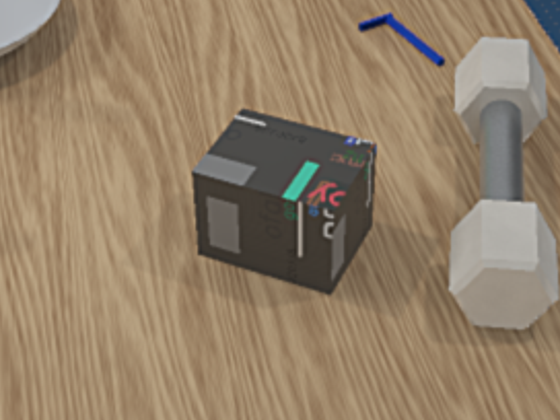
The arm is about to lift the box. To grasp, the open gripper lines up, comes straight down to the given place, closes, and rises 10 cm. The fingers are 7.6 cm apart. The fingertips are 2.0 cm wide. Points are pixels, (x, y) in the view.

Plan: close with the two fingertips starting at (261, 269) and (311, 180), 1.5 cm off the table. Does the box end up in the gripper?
Yes
